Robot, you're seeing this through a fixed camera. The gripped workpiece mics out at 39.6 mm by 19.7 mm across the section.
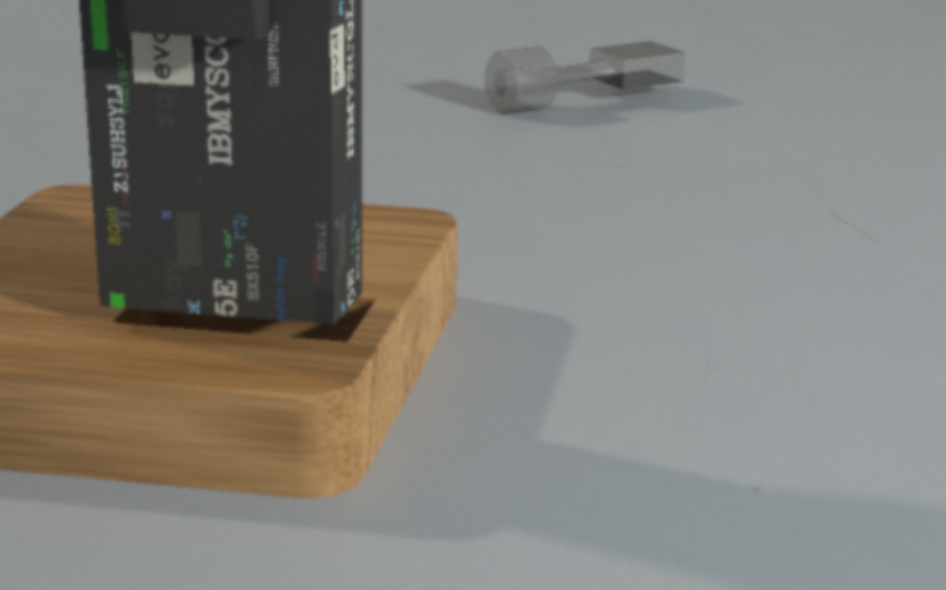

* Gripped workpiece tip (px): [234, 299]
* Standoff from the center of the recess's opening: 2.8 mm
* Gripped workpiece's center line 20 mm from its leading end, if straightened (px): [227, 181]
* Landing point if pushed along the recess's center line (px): [235, 315]
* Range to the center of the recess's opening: 29.7 cm
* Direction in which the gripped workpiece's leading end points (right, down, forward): [-0.03, 0.91, 0.42]
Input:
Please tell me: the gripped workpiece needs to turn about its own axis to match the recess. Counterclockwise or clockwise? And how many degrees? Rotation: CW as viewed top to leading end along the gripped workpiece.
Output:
0°
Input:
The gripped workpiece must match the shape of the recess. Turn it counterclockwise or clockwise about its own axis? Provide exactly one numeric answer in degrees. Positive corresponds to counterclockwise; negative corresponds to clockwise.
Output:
0
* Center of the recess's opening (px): [246, 310]
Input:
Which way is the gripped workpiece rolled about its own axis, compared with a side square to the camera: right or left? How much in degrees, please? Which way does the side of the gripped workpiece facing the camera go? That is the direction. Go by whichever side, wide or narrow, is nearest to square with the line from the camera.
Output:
Left, 18°
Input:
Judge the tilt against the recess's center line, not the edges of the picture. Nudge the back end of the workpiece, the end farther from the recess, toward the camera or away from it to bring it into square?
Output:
Toward the camera
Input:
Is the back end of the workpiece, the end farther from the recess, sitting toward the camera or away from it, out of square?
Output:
Away from it
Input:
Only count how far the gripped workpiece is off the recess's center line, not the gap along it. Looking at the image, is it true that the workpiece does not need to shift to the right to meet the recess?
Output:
No
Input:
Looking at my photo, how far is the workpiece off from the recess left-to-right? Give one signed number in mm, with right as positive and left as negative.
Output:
-1.9 mm
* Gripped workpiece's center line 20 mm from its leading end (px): [229, 179]
